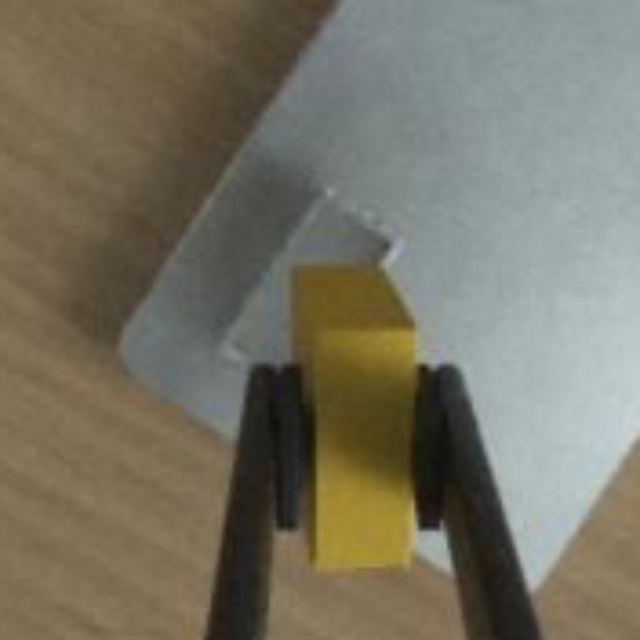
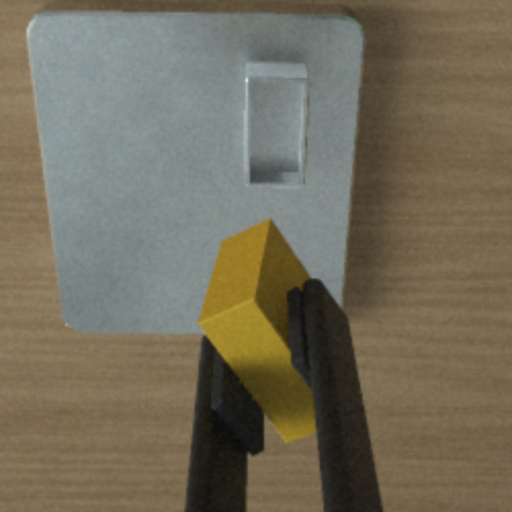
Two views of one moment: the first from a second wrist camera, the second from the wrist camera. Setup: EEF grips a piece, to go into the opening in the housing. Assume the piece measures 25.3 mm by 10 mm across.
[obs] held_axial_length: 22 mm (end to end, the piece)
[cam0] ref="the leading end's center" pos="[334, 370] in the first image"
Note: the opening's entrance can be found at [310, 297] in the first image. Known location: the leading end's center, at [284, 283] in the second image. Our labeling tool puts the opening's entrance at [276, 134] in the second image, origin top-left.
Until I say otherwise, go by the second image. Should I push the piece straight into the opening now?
No. Swing the piece's rear end 7° right and 6° to the far side, pivoting on its leading end. Roll it 33° clockwise, as seen from its rear end. Then slide it straight in.
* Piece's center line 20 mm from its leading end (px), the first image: [361, 442]
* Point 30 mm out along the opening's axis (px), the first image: [324, 336]
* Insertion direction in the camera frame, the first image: [-0.07, -0.08, 0.99]
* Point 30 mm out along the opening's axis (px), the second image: [279, 213]
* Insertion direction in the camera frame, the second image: [0.00, -0.44, 0.90]
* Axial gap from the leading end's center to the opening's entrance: 50.2 mm
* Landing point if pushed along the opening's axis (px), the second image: [277, 134]
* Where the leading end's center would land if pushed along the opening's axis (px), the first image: [308, 297]
